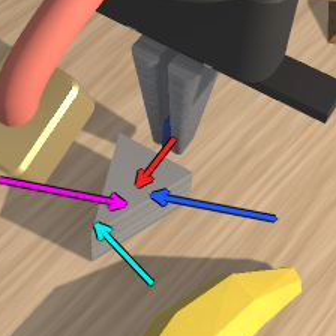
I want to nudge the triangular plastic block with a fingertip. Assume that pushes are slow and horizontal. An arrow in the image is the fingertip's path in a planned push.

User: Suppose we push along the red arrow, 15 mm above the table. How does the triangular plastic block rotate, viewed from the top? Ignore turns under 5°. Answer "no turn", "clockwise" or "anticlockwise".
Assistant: no turn
